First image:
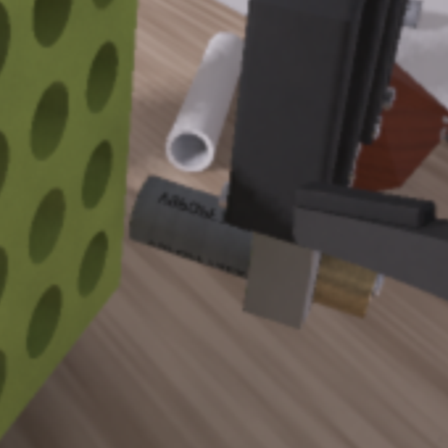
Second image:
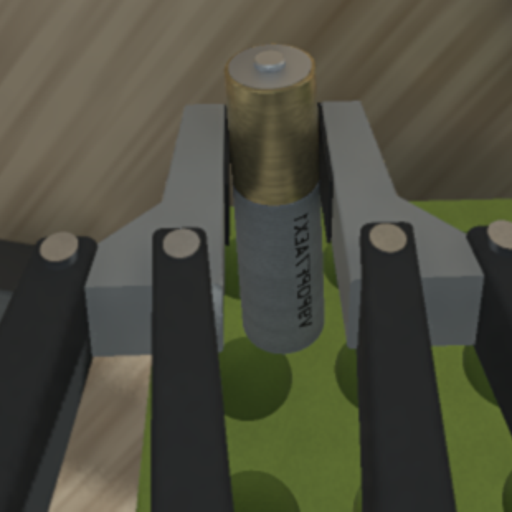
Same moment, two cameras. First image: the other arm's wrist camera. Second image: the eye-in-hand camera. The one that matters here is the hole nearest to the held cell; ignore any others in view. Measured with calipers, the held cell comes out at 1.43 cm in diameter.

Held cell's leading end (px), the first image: (140, 206)
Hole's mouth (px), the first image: (97, 175)
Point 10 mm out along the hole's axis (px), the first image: (139, 186)
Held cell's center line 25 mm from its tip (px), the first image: (254, 244)
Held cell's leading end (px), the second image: (283, 319)
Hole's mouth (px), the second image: (248, 376)
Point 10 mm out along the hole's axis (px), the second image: (248, 337)
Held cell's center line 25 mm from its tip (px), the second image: (277, 199)
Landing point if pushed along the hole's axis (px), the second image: (282, 370)
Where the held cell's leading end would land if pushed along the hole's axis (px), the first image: (85, 191)

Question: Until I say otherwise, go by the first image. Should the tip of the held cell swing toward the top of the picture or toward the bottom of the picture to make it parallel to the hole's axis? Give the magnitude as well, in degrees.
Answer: 3 degrees down

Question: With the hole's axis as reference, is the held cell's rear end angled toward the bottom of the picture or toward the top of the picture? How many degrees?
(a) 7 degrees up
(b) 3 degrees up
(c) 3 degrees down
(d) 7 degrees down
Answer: c

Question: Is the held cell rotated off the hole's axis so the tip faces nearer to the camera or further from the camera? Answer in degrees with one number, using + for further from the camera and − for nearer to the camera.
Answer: -5

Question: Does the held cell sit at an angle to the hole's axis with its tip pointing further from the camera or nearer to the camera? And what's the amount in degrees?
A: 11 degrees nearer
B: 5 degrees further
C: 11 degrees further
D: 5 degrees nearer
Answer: D

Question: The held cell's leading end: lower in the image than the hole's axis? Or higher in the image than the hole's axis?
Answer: Lower

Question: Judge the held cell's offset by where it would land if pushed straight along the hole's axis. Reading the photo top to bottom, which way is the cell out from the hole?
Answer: Toward the bottom

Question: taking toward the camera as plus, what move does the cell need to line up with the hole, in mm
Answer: -4.7 mm

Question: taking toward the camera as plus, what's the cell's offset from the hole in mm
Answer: +4.7 mm

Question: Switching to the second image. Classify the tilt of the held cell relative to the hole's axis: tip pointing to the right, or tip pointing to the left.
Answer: Right

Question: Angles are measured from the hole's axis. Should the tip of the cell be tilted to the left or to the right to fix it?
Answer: The tip should be tilted to the left.
